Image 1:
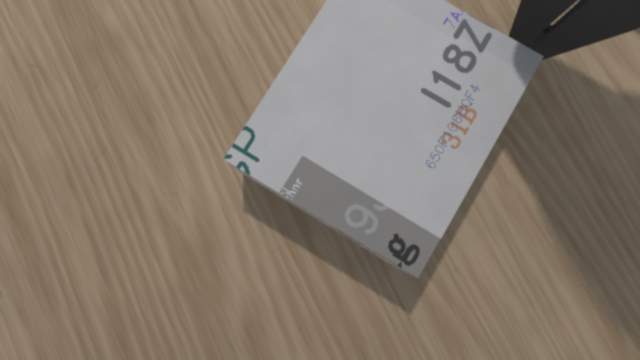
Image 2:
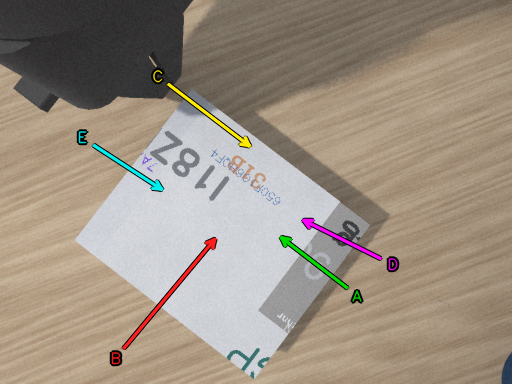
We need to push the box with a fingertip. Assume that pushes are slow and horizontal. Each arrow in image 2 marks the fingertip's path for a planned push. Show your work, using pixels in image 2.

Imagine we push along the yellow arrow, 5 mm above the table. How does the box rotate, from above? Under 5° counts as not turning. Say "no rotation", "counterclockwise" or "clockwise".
Center of mass: [225, 230]
Path: [168, 84] to [249, 145]
Looking along the push, its line passes 44 mm left of the center of mass.
Pushing on the left turns it clockwise.
Answer: clockwise
